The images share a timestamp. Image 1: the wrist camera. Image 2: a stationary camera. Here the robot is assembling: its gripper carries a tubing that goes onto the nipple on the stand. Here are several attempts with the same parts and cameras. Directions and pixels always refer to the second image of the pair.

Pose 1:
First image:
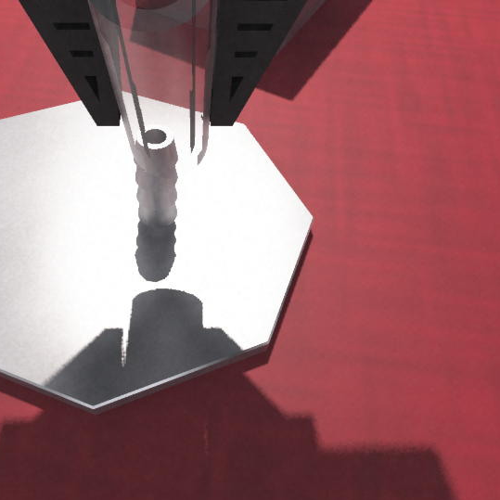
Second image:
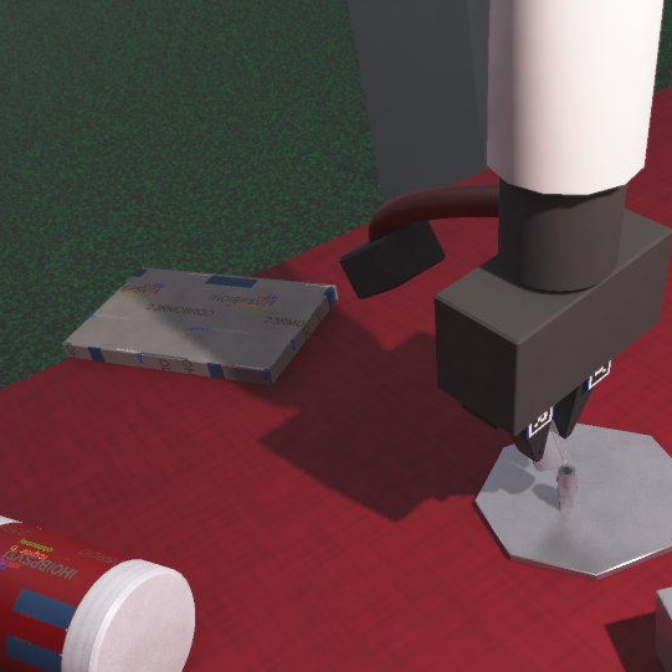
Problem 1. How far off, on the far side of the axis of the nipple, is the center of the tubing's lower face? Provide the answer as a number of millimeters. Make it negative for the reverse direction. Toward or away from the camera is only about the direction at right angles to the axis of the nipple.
1.8
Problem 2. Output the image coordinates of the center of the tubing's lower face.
[552, 462]
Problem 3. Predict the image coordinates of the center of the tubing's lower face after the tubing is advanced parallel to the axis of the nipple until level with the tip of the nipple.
[552, 468]
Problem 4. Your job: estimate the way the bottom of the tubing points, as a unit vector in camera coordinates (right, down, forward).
[0.40, 0.89, 0.20]

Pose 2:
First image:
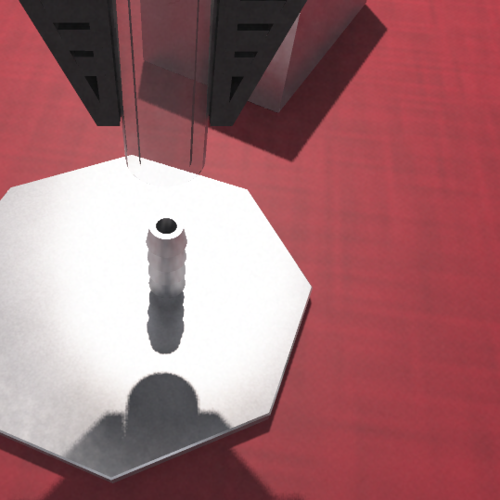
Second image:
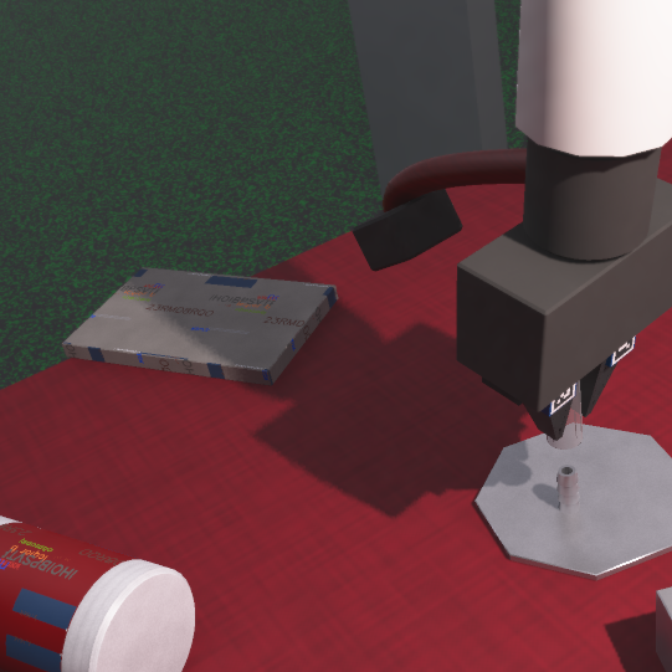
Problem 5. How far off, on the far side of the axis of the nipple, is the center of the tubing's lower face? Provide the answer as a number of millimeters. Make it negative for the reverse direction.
0.0
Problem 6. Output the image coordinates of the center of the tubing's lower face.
[564, 438]
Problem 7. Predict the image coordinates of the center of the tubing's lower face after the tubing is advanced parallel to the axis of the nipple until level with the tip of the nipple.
[566, 470]
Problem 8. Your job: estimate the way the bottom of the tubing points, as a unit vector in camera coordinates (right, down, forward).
[0.15, 0.80, 0.58]

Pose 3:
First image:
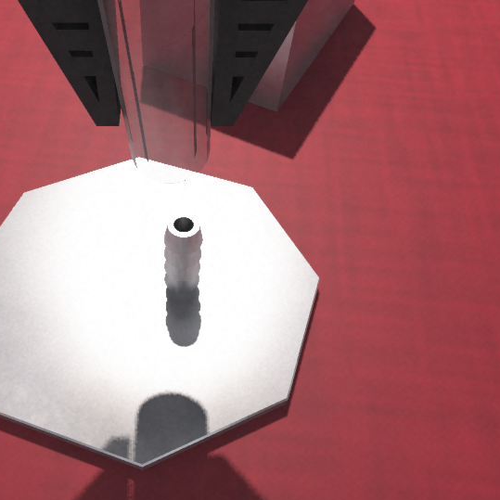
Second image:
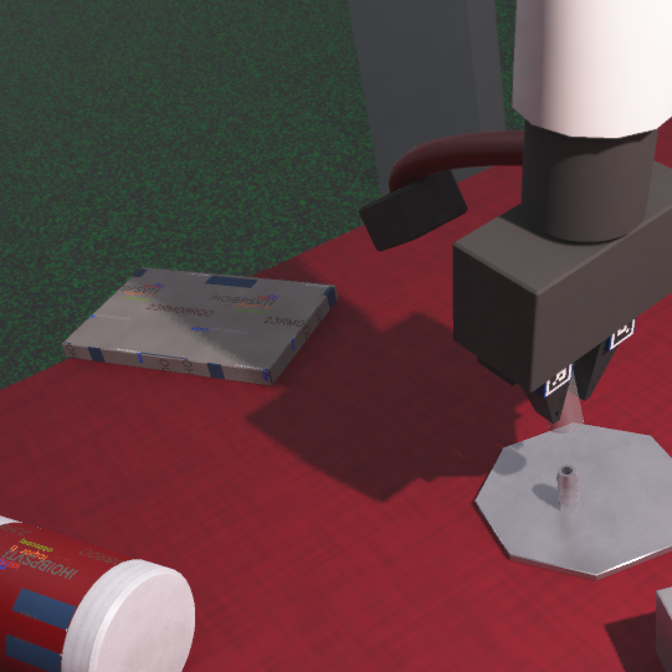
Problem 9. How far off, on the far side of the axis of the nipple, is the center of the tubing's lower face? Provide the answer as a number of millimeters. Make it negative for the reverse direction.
3.7
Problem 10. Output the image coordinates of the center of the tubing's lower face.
[566, 424]
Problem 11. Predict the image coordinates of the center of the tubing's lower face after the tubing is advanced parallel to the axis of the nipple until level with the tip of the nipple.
[568, 465]
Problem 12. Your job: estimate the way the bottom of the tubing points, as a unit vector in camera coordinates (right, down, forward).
[0.26, 0.89, 0.38]

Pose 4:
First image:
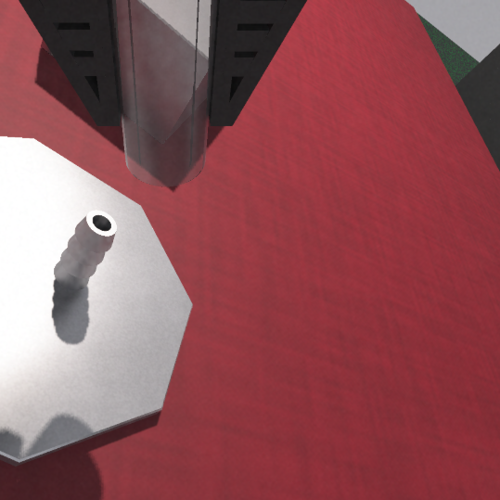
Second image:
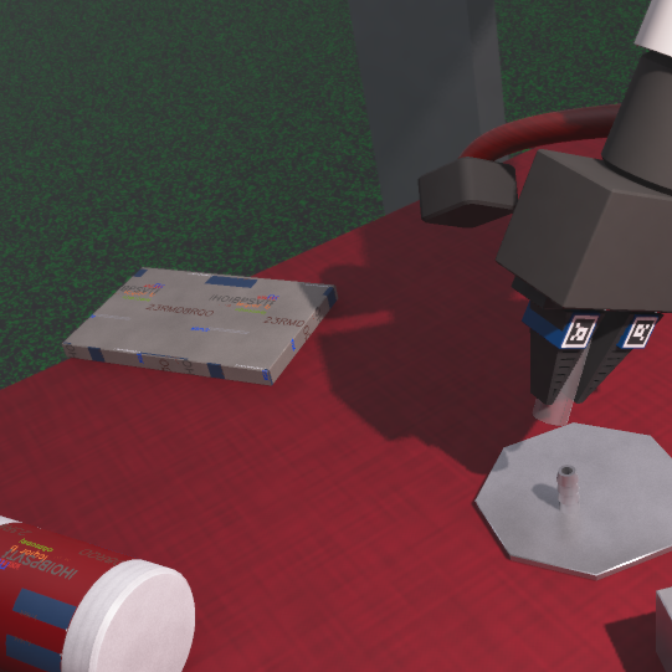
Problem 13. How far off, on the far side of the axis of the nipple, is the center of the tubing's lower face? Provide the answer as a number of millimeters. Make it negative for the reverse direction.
3.2
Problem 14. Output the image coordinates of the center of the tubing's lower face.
[549, 418]
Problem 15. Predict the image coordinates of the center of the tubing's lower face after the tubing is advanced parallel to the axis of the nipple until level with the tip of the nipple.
[553, 466]
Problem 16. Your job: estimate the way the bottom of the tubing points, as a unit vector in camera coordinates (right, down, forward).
[-0.22, 0.93, 0.29]

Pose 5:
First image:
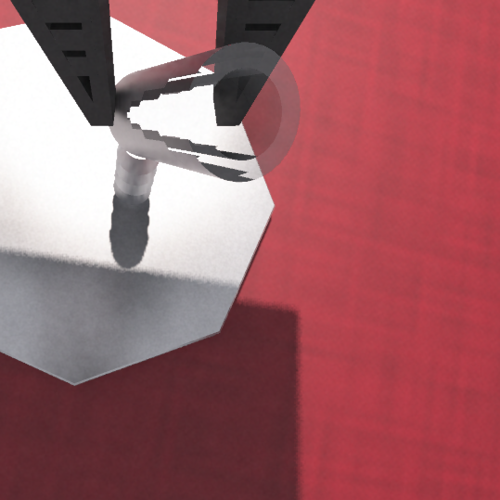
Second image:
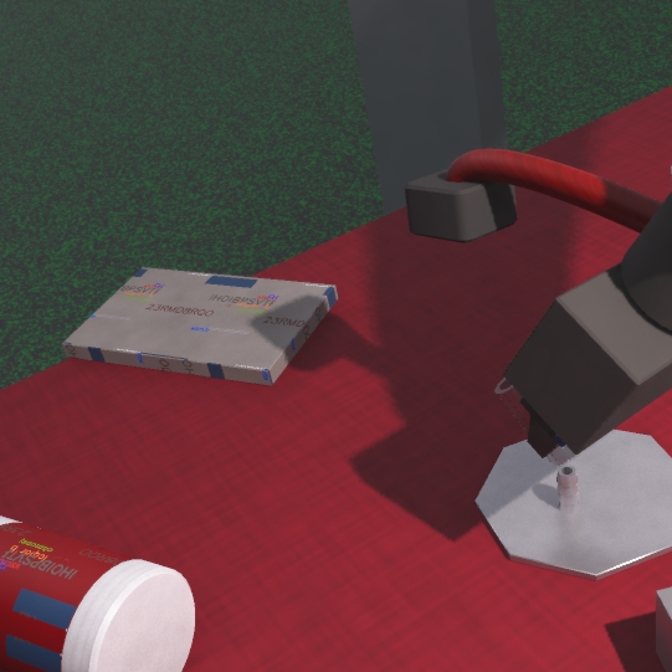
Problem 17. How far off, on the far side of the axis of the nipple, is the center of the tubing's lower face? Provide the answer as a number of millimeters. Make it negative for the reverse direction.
0.0
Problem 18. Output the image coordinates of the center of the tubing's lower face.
[565, 453]
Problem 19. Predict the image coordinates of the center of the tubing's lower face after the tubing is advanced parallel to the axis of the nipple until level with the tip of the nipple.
[567, 470]
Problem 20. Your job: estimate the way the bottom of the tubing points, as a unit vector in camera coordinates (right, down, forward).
[0.61, 0.74, 0.27]

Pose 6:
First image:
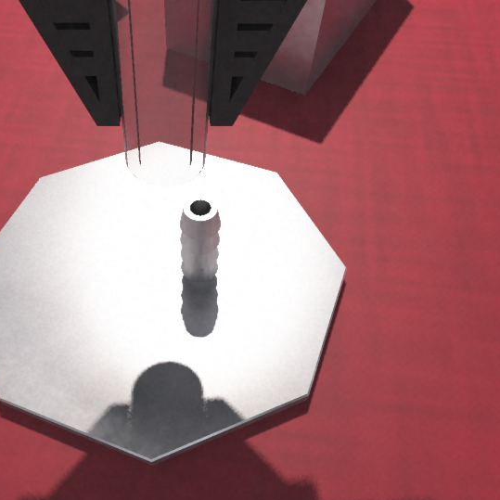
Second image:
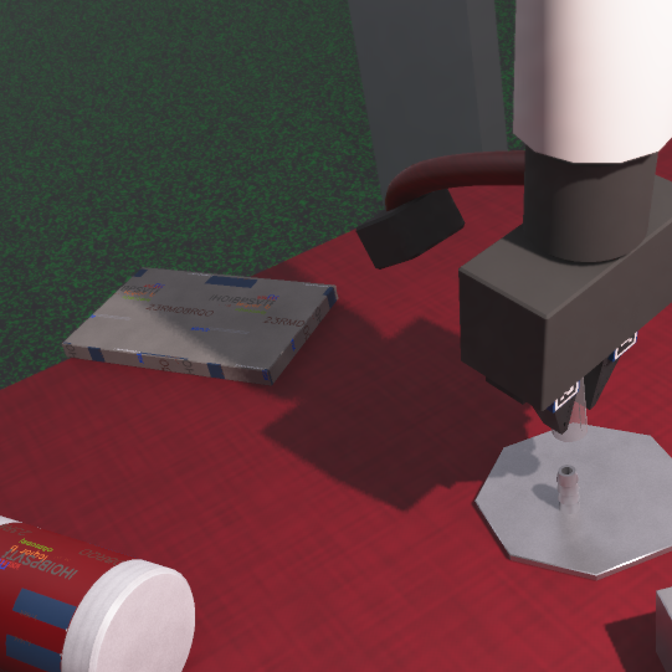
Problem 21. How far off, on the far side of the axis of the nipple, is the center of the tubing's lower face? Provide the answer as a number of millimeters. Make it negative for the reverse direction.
7.8
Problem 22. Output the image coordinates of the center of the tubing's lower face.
[569, 430]
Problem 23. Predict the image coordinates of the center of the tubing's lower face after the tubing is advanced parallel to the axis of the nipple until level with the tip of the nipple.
[571, 459]
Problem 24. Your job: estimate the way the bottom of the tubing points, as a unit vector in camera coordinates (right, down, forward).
[0.18, 0.78, 0.61]
